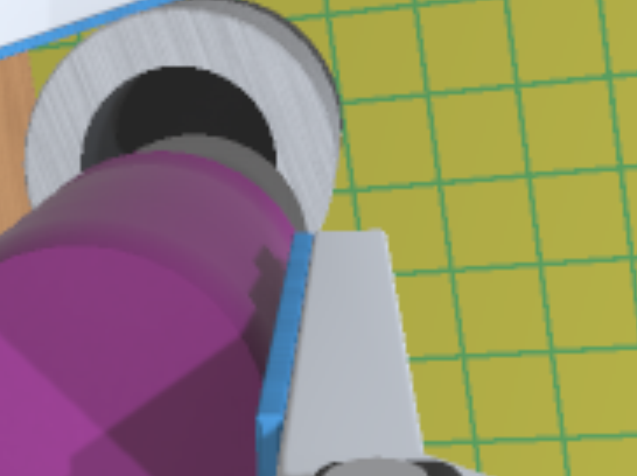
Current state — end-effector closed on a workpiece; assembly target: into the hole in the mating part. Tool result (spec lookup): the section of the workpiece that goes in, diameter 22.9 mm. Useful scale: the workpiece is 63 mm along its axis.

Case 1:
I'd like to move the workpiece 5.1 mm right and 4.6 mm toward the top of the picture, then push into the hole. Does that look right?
Not yet. That move goes the wrong way. Move the workpiece 5.1 mm left and 4.6 mm toward the top of the picture. Then push it straight in.
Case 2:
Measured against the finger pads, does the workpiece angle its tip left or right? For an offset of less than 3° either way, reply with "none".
none
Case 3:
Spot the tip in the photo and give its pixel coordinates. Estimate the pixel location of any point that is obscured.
(197,244)
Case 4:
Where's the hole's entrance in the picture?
(178,163)
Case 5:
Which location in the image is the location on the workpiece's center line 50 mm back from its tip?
(115,377)
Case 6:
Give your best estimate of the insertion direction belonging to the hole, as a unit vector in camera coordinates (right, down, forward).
[0.01, -0.06, 1.00]
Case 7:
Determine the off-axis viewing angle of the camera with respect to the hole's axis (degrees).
11°
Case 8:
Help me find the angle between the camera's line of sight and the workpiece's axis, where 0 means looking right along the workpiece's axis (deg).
13°
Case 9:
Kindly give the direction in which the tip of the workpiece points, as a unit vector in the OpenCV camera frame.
[0.02, -0.07, 1.00]
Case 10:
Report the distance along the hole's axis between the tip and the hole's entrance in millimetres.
Hard to tell from nearly end-on: roughly 17 to 38 mm. A side view would help.
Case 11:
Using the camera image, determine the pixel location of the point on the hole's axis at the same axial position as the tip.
(146,200)
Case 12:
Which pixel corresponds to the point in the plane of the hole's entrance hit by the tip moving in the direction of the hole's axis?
(222,201)
